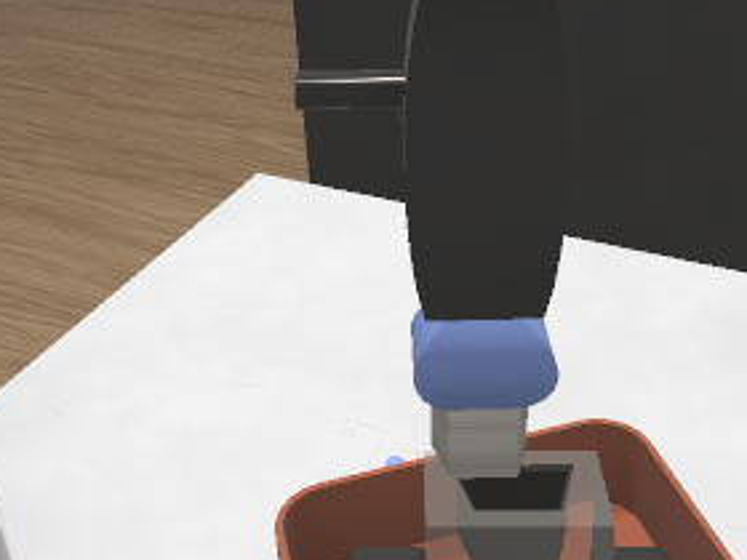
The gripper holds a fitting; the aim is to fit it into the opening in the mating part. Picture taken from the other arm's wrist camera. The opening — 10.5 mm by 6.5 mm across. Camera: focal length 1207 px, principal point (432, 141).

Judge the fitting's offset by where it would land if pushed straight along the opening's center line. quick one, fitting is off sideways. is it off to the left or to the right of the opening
to the left
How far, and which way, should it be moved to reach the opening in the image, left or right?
3.2 mm right
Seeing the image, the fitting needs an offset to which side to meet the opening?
The right
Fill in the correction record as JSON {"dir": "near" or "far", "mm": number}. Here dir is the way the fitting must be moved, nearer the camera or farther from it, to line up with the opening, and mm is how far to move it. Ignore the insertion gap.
{"dir": "near", "mm": 3.1}
